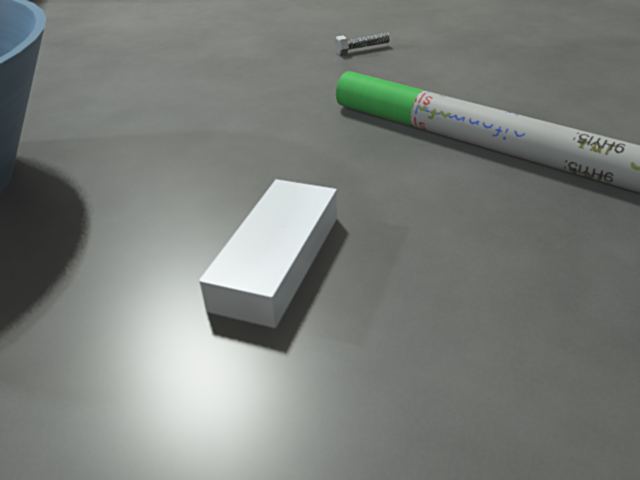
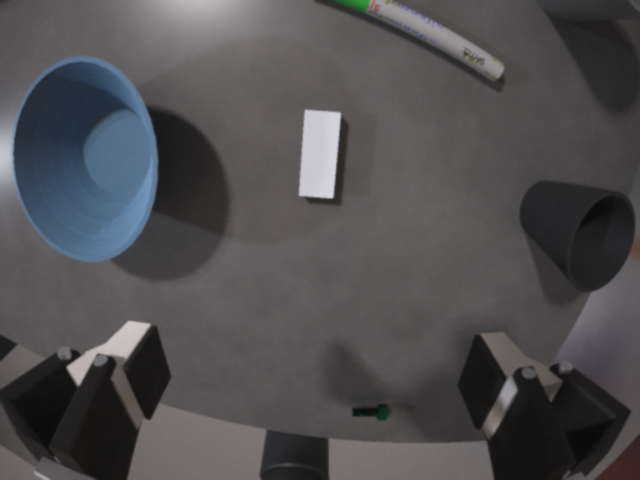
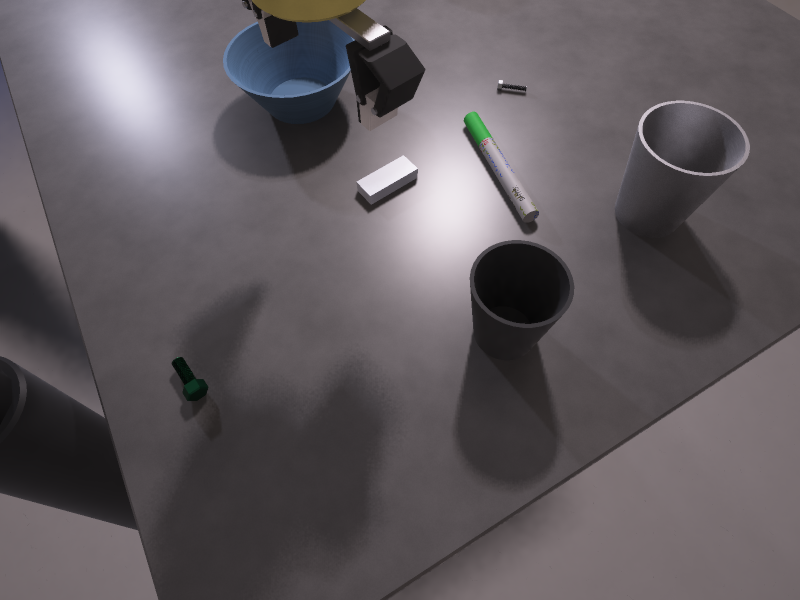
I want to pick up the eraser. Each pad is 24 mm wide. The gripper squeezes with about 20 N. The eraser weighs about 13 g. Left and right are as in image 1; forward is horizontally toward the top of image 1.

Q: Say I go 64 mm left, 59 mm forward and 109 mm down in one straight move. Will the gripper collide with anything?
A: No.
